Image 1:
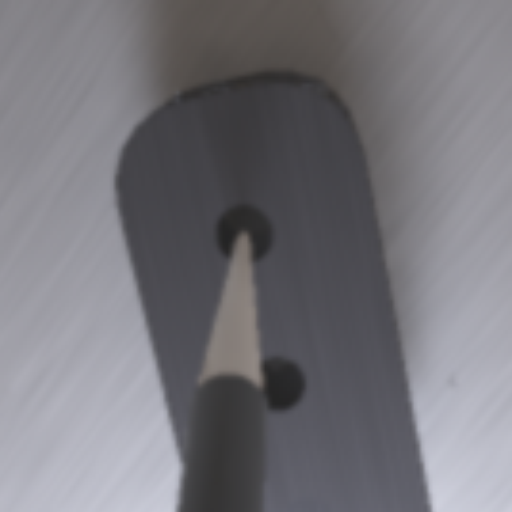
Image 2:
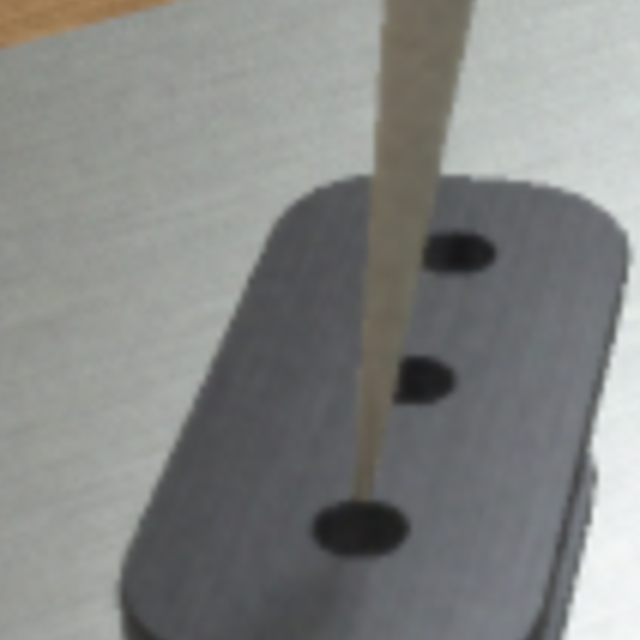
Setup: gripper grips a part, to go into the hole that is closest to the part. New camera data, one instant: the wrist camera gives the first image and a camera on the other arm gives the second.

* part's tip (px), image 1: (243, 238)
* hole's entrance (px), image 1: (244, 234)
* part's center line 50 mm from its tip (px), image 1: (226, 433)
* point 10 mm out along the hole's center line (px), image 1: (240, 246)
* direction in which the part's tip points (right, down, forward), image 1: [0.01, -0.59, 0.81]
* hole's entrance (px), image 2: (360, 528)
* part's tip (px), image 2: (362, 497)
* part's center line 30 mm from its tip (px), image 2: (418, 76)
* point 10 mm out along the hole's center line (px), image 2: (364, 418)
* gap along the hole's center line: 2.8 mm
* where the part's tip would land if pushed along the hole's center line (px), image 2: (361, 527)
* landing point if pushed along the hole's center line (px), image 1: (244, 235)

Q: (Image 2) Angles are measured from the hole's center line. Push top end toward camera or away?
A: toward

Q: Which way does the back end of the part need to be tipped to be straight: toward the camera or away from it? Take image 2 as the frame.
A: The back end needs to be tipped toward the camera.

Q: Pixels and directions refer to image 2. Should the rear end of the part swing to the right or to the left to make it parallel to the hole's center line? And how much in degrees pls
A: left, 5 degrees

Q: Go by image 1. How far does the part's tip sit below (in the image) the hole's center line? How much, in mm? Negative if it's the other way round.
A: +0.1
